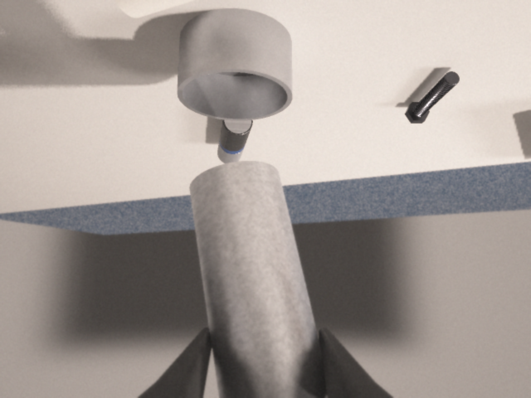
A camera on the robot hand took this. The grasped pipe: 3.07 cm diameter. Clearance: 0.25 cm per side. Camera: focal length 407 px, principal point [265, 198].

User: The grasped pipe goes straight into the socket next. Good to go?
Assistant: No. Tilt the grasped pipe's tail end 10 degrees left and 12 degrees farther from the camera, pivoting on its tip. Move the grasped pipe 4.4 mm closer to the camera. Then push it straight in.
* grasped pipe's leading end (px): [234, 183]
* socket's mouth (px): [235, 98]
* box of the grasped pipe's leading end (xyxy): [189, 160, 278, 201]
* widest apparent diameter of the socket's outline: 104 px
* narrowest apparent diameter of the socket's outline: 47 px
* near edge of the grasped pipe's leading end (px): [233, 162]
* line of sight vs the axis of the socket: 64 degrees
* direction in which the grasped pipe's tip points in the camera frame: [-0.20, -0.91, 0.37]
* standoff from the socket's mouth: 29.0 mm
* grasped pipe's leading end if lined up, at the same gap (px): [234, 180]
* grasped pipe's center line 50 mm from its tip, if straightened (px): [232, 337]
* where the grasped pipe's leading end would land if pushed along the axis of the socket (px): [236, 103]
